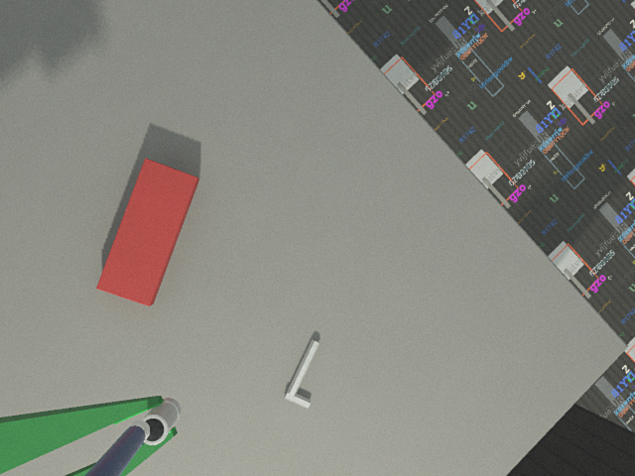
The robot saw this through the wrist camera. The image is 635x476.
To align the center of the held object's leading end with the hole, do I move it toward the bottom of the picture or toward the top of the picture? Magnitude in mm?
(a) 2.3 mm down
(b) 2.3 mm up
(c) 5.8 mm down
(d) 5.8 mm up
a

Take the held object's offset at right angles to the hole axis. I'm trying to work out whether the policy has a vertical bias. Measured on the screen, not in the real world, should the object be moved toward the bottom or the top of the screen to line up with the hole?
Bottom

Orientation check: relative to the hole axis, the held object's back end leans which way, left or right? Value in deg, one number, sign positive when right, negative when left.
1

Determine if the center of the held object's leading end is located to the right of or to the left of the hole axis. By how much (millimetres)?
left, 2.6 mm

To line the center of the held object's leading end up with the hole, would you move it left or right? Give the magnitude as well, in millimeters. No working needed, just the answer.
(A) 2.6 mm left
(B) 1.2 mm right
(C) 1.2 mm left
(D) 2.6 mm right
D

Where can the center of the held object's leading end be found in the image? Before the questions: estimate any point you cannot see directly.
(139, 430)

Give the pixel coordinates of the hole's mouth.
(152, 429)

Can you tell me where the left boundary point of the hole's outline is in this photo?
(140, 430)

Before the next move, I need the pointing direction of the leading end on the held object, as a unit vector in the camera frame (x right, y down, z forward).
[-0.10, 0.08, 0.99]

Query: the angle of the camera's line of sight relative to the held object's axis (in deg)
17°

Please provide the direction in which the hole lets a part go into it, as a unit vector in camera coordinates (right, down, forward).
[-0.09, 0.09, 0.99]

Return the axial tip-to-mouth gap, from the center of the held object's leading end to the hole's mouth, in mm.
10.2 mm

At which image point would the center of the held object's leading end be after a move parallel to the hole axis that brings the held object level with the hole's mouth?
(145, 423)

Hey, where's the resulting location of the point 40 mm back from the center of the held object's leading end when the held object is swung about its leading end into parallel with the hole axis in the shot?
(110, 462)
